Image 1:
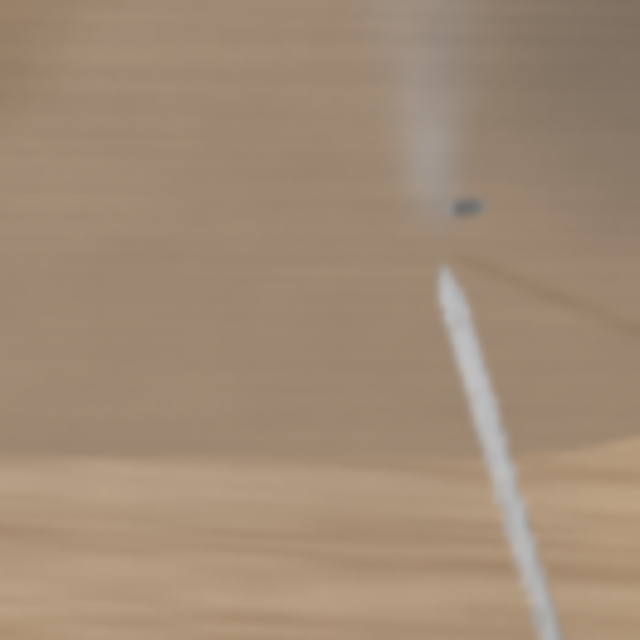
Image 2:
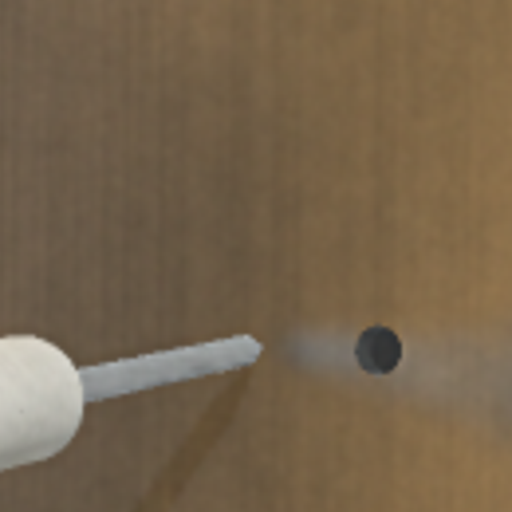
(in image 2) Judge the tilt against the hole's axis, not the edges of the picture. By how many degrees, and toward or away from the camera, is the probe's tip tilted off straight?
6 degrees, away from the camera.
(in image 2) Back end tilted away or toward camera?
toward
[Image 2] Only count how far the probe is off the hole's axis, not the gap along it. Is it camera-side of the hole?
No.
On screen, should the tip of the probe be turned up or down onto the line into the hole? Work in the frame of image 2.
down
